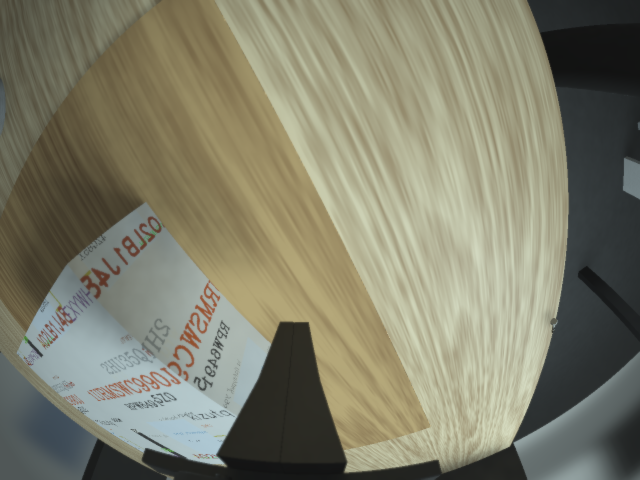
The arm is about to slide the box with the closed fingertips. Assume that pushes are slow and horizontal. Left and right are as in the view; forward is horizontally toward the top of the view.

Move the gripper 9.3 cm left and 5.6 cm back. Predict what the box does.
It slides along with almost no turn.

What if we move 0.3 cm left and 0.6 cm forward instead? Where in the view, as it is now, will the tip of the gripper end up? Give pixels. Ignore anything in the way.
(288, 322)

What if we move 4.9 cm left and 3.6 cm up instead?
(175, 385)

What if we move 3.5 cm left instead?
(224, 329)

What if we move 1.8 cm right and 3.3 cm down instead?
(330, 289)

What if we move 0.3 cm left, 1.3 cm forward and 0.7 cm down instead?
(287, 301)

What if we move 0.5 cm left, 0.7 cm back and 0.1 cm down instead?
(285, 340)
